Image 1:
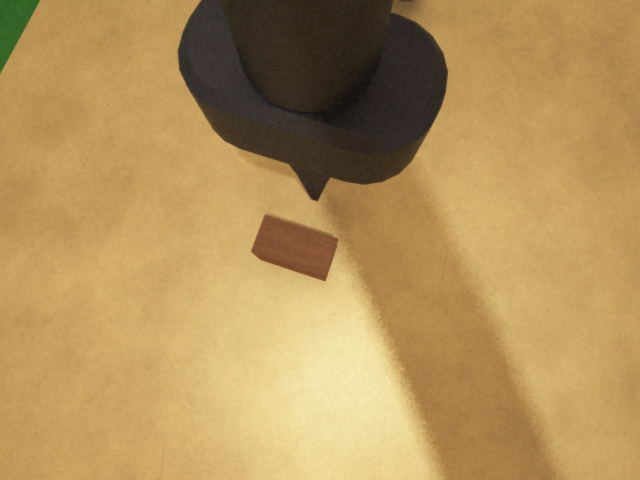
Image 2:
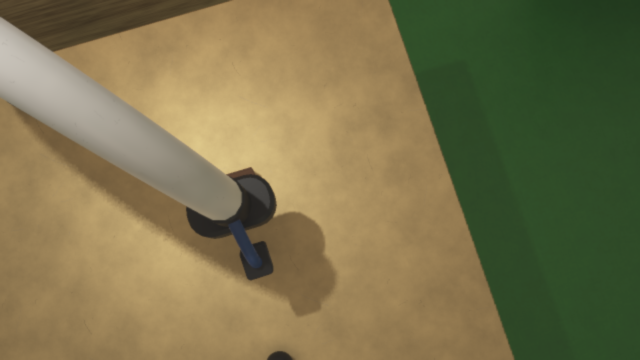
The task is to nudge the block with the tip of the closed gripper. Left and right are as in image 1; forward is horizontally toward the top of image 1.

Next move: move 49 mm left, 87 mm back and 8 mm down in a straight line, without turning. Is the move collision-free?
No.
